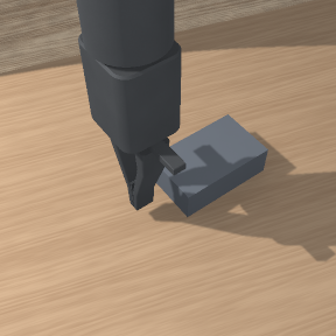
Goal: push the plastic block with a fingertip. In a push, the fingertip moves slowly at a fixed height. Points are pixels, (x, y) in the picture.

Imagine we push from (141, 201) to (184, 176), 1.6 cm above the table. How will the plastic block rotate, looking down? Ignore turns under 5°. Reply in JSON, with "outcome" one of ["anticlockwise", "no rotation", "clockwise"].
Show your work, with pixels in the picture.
In the picture, it goes mostly right.
The center of mass is at (208, 163).
The push's line passes through the center of mass.
Pushing right, through the center of mass, slides it with almost no turn.
Answer: {"outcome": "no rotation"}
